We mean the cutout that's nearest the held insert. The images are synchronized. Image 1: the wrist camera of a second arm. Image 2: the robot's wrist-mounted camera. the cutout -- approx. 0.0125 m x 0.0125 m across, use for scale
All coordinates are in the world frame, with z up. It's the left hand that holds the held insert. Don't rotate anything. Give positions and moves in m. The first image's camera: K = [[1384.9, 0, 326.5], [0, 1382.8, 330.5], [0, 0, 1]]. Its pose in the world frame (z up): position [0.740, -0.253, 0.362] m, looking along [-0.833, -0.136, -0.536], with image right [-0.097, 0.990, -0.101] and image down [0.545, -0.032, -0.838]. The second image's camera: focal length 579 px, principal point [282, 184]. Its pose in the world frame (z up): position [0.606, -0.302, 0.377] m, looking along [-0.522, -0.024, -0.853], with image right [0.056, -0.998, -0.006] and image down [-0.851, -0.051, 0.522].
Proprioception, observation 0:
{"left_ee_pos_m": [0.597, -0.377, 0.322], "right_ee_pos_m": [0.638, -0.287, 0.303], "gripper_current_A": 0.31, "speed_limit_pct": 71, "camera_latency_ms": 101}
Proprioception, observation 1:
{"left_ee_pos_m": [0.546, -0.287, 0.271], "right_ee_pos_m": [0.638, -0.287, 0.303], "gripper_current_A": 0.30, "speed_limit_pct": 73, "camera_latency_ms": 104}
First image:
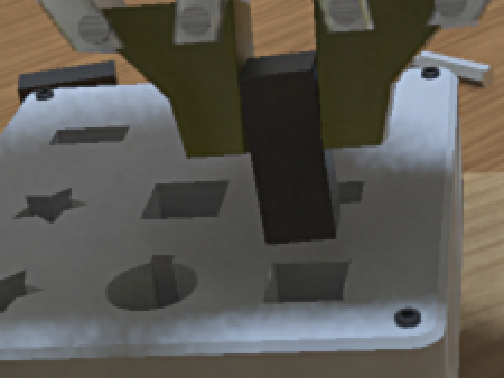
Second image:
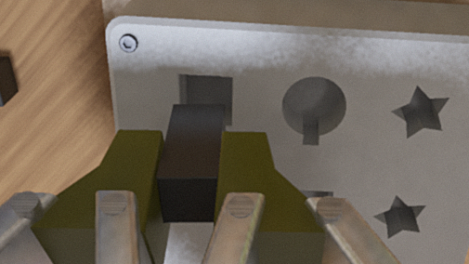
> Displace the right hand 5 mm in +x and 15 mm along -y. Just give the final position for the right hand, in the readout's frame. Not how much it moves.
[0.643, -0.302, 0.303]
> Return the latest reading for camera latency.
104 ms
